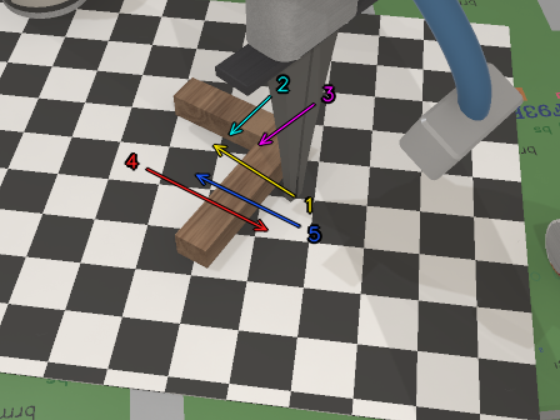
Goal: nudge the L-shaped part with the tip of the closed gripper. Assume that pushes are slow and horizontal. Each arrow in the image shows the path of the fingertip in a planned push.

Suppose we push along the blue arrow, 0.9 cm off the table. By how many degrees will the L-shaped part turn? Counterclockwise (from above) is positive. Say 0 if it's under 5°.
-32
